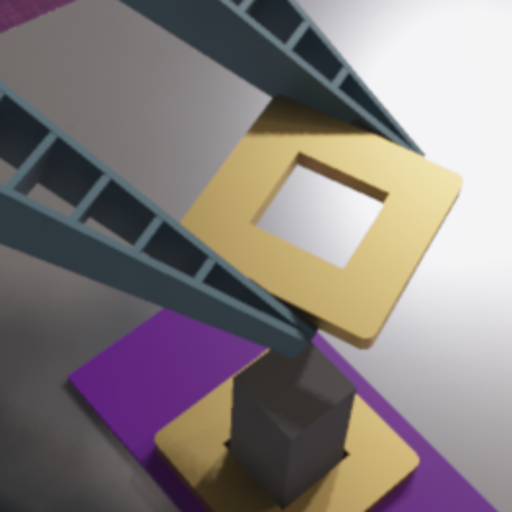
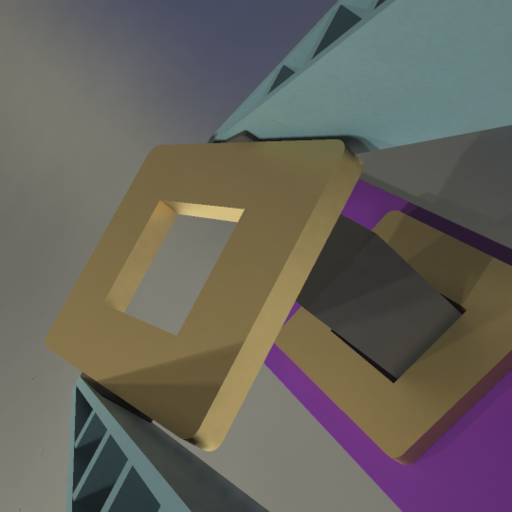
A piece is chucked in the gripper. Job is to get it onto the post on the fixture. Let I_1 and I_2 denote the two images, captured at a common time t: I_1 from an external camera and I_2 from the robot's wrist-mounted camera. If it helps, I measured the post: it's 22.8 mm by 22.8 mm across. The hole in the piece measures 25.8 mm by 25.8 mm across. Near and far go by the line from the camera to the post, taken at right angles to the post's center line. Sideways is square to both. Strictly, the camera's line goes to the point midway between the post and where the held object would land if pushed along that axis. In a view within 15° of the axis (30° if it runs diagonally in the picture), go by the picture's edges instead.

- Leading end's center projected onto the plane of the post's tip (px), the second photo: x=294, y=348
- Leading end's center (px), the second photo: x=187, y=274
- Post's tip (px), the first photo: x=294, y=382
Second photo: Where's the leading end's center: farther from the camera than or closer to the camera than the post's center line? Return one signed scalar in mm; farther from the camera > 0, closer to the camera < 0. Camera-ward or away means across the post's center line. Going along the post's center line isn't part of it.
-16
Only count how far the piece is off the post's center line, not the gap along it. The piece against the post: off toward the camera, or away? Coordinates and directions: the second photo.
toward the camera
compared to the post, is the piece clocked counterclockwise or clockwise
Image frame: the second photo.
counterclockwise
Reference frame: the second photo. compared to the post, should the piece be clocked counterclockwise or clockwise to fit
clockwise
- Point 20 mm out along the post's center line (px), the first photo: x=299, y=344
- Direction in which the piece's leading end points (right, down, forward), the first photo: [-0.02, 0.62, 0.78]
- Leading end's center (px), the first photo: x=318, y=221
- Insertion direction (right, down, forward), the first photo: [-0.03, 0.62, 0.78]
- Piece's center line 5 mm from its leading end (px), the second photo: x=170, y=262
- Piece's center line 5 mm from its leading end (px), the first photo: x=319, y=210
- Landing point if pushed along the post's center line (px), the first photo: x=308, y=298
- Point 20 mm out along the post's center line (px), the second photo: x=260, y=209
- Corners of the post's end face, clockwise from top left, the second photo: x=313, y=198, x=376, y=233, x=306, y=309, x=254, y=266
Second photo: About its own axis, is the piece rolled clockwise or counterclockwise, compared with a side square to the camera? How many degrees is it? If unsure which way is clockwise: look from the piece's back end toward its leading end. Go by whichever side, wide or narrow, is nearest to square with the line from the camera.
Counterclockwise, 12.6°
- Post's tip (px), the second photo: x=310, y=251
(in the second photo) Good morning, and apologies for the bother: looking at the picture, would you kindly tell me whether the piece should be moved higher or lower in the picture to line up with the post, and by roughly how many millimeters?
Higher, by 20 mm
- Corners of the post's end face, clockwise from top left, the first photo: x=232, y=377, x=297, y=328, x=357, y=387, x=291, y=440
